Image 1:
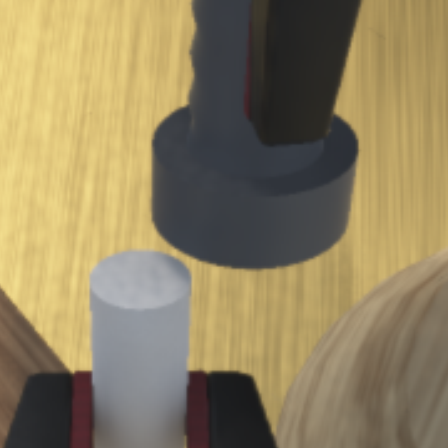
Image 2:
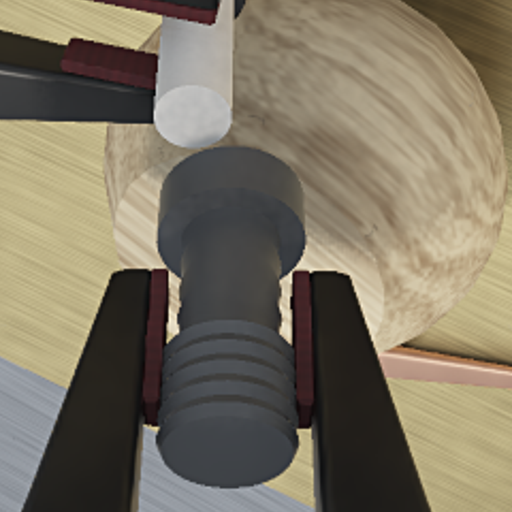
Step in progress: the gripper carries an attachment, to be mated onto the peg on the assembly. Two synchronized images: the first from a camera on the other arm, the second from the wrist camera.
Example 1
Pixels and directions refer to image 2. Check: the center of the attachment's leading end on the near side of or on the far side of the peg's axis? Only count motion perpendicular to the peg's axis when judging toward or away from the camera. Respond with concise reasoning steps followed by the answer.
Image 2: leading end at (231, 200), peg at (192, 117)
Image 1: leading end at (249, 214), peg at (140, 278)
Let g be the gap along the axis, d the offset away from image 2's camera, and s the offset to the right in image 2
s ≈ 6.0 mm
In image 2 it looks 11.6 mm out along the axis: 0.63 g + 0.78 d - 0.02 s = 11.6
In image 1 it looks 11.9 mm across the axis (right is positive): 0.99 d - 0.11 s = 11.9
Solving: g = 2.9 mm, d = 12.7 mm
Answer: far side
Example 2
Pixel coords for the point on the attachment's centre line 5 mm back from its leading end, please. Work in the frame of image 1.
(252, 174)
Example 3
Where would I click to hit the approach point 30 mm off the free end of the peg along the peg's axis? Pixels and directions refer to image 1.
(141, 1)
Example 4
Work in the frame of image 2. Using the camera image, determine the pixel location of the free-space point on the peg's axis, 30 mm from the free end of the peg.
(184, 275)
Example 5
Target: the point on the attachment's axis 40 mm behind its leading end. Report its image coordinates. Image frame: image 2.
(227, 422)
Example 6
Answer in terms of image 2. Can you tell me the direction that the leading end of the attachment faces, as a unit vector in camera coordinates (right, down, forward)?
[0.05, -0.80, 0.60]
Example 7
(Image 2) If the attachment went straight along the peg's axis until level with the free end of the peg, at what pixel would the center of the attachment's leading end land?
(231, 186)
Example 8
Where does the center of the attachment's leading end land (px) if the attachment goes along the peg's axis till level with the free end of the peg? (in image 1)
(247, 239)
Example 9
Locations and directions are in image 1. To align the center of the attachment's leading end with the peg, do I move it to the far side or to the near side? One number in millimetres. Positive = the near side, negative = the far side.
8.0
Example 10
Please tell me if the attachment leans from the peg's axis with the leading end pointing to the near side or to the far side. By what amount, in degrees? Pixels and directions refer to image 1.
0 deg
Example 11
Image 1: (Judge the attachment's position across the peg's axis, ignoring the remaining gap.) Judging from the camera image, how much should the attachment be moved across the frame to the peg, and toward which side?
11.5 mm toward the left
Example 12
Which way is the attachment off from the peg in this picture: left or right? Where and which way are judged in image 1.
right
